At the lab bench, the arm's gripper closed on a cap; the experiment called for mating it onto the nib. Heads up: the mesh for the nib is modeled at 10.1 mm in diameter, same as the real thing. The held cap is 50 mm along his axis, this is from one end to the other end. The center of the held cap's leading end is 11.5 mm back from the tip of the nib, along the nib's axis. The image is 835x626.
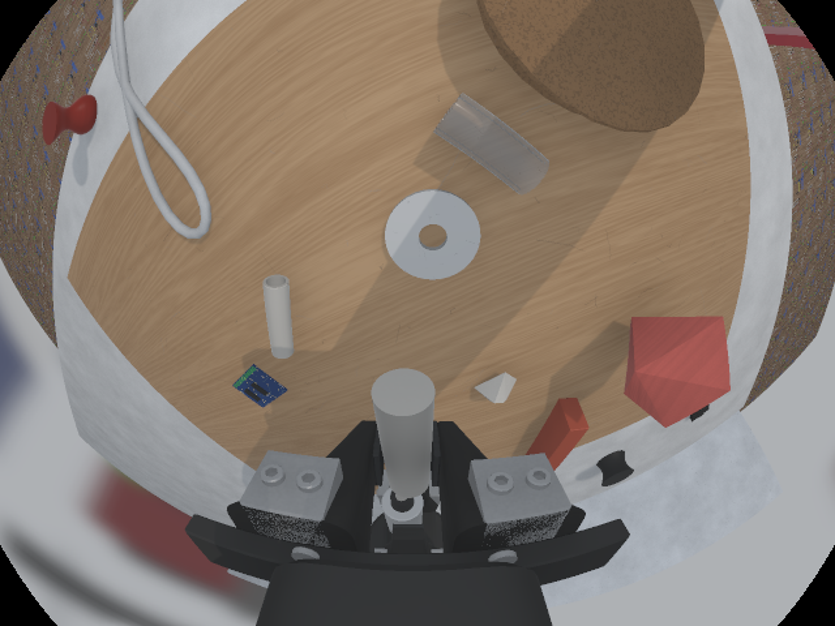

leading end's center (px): (409, 480)
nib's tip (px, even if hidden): (401, 491)
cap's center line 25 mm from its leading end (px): (406, 446)
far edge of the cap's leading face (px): (407, 462)
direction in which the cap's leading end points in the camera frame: [0.01, 0.83, 0.56]
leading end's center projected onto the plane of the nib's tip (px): (409, 491)
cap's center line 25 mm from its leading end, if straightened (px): (407, 446)
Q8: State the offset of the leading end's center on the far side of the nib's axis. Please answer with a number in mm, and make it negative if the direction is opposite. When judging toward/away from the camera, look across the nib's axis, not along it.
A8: -0.3
